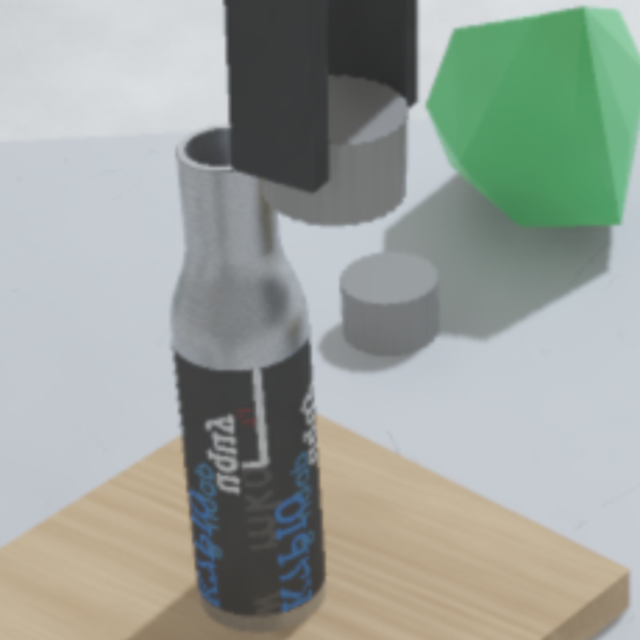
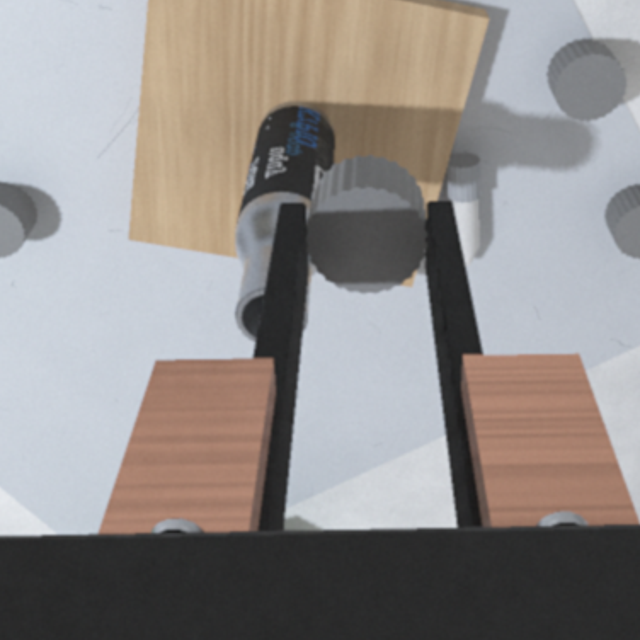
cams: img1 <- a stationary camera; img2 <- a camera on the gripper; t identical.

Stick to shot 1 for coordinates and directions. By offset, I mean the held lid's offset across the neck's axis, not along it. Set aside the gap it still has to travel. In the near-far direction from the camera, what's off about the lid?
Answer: It's too near the camera.
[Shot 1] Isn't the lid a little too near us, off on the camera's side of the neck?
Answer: Yes
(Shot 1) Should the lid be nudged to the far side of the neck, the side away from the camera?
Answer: Yes
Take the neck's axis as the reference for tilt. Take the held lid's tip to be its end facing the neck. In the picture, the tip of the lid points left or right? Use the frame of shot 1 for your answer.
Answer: left
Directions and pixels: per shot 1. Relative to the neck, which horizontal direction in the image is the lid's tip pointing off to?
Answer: Left
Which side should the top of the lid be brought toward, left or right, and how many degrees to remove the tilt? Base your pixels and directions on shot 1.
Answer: Left, 3.2°
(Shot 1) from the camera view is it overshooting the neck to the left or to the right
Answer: to the right
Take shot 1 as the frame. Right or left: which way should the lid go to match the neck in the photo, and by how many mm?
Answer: Left, 17.5 mm
